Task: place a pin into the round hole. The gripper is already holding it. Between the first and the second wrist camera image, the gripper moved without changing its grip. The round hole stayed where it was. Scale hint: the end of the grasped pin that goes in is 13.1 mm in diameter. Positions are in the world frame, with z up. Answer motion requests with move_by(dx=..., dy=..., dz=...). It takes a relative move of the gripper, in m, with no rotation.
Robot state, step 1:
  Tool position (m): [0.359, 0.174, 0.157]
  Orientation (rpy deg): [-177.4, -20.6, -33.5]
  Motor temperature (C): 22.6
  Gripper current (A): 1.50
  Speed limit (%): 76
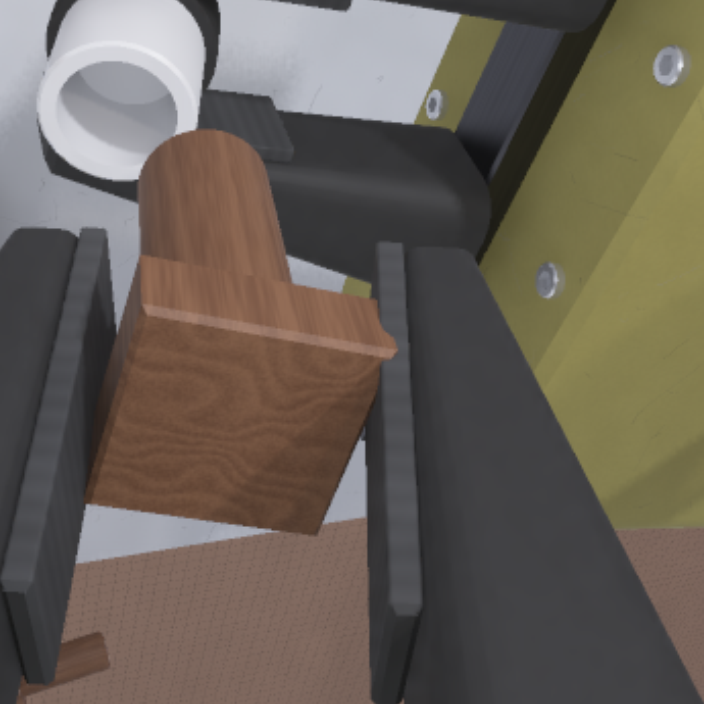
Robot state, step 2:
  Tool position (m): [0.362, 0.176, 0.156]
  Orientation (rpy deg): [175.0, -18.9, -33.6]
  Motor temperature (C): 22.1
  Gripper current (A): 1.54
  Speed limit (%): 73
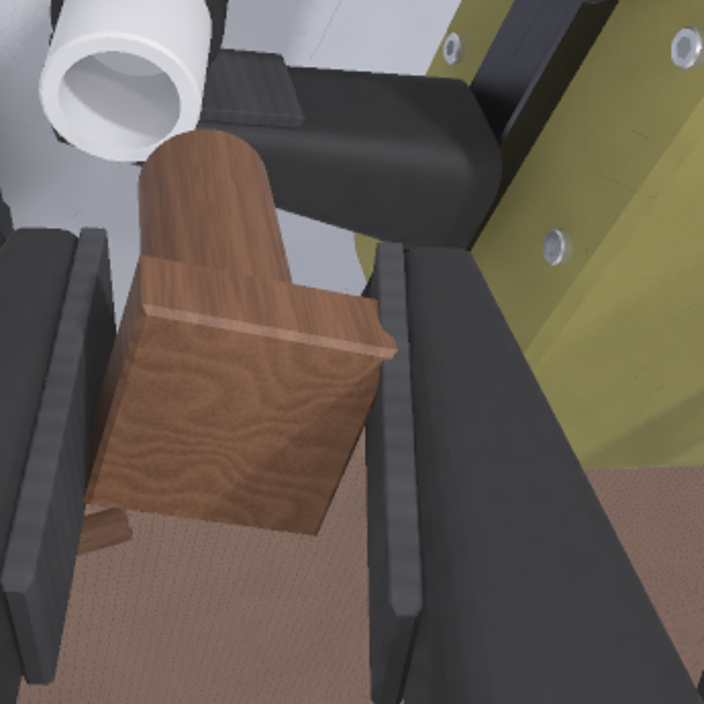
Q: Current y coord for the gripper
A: 0.176 m

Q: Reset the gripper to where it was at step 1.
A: move_by(dx=-0.003, dy=-0.002, dz=0.001)

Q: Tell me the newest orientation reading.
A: [175.0, -18.9, -33.6]
